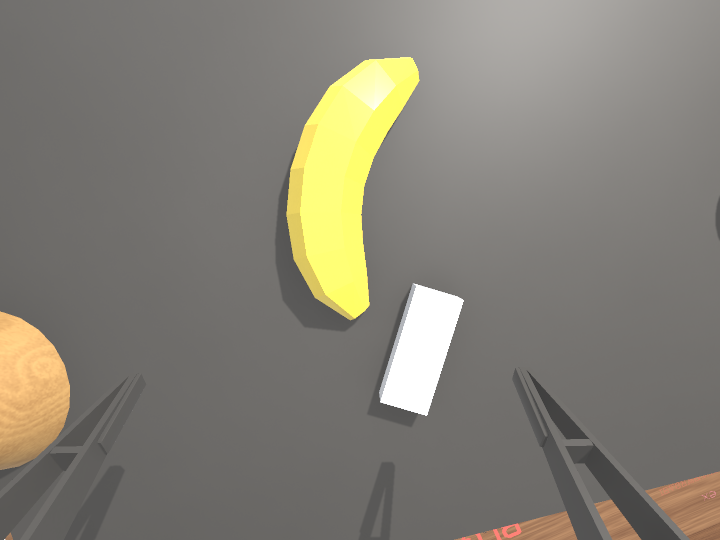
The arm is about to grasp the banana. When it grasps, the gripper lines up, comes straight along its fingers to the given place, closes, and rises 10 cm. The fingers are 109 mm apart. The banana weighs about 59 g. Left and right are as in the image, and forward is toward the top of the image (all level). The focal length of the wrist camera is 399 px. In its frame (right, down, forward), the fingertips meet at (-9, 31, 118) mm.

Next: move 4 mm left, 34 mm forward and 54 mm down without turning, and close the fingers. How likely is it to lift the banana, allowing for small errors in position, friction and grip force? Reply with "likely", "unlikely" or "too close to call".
too close to call

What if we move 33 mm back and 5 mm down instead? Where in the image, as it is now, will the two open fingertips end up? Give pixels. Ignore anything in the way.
(157, 475) and (503, 470)

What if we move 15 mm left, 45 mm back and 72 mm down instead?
(196, 419) and (422, 416)

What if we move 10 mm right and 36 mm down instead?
(219, 346) and (503, 342)

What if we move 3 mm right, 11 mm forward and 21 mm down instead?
(184, 327) and (498, 323)

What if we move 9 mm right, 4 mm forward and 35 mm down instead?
(216, 336) and (500, 332)

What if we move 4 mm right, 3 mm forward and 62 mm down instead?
(226, 324) and (468, 320)

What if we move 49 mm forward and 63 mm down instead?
(217, 223) and (461, 219)

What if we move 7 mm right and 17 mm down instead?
(193, 361) and (515, 356)
